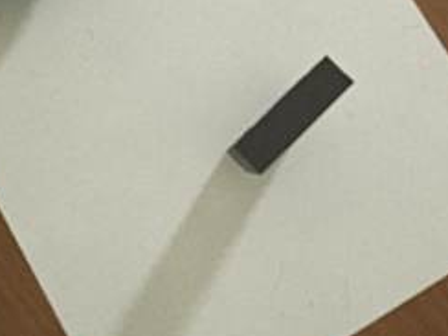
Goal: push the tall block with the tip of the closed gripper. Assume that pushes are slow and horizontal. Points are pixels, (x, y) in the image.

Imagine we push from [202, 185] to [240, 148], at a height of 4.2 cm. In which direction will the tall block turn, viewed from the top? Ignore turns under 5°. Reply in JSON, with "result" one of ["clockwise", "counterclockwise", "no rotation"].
{"result": "no rotation"}
